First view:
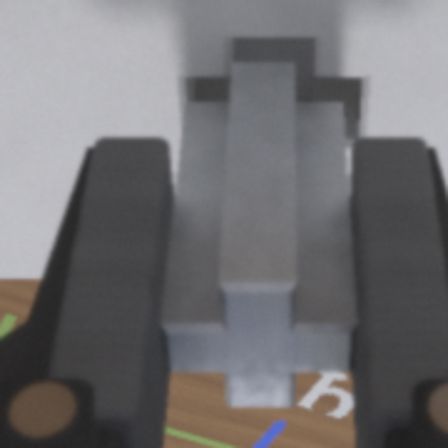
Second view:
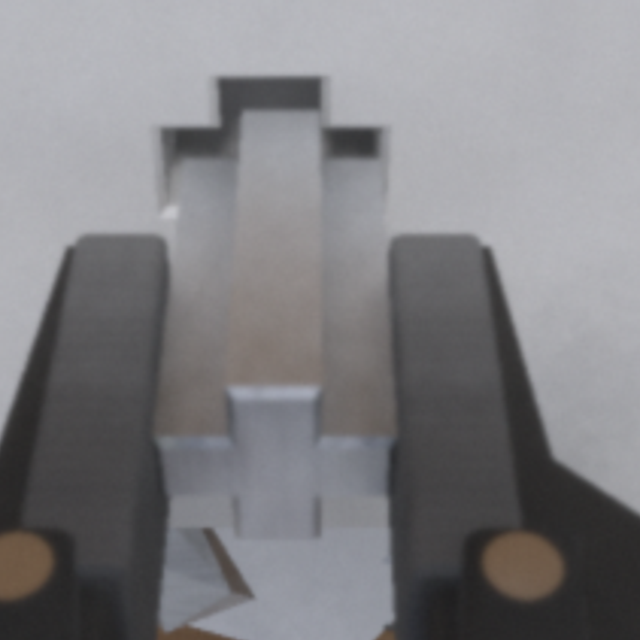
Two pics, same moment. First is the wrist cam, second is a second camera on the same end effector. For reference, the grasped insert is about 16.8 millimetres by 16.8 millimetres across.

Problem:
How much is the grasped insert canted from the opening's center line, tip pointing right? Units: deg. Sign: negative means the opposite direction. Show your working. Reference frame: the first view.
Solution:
Tip at (264, 121)
30 mm back along its center line: (259, 337)
If it were straight, that would be at (259, 338)
The difference has a component of 0.1 px right
At about 11.34 px/mm, that's 0.1 / 11.34 = 0.0 mm
Its back end leans asin(0.0 / 30) = 0° that way
So: 0
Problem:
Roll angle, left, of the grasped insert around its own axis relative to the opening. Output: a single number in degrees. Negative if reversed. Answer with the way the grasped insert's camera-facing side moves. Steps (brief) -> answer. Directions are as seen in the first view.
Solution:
Across its tip, its midline runs from (192, 121) to (336, 121)
Matched to the opening, that would run from (192, 121) to (336, 121)
So it's rolled about 0°
So: 0
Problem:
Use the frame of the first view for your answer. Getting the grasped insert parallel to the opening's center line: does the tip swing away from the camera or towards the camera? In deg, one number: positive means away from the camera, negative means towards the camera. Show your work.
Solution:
If it were straight, the grasped insert would be seen about 40° from end-on
It's seen about 39° from end-on
Its back end leans 40 - 39 = 1° towards the camera, so its tip points away from the camera
So: -1
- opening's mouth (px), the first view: (274, 112)
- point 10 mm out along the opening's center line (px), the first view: (273, 174)
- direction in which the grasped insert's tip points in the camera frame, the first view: [0.00, -0.67, 0.74]
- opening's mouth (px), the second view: (271, 173)
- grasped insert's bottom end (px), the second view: (282, 184)
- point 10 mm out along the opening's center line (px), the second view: (269, 248)
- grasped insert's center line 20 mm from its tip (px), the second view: (278, 350)
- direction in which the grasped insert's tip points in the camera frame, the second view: [0.00, -0.69, 0.73]
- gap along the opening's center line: 1.6 mm
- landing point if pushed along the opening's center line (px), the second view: (283, 173)
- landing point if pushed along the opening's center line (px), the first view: (264, 112)
